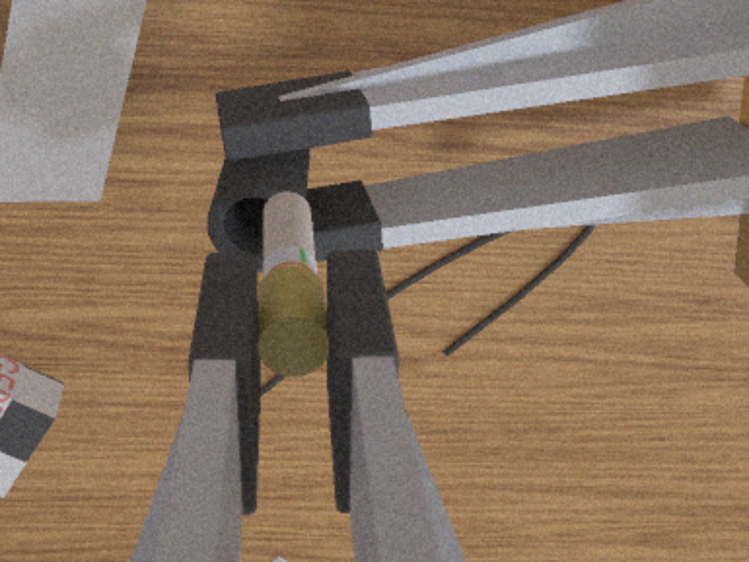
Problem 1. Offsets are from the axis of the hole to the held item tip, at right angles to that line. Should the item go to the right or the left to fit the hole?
It should go to the left.
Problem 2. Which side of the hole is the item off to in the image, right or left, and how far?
Right, 5.4 mm
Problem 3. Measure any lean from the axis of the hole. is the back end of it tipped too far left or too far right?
right
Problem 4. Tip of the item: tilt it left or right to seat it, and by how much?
Right by 4.8°
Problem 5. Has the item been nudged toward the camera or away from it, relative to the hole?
Toward it
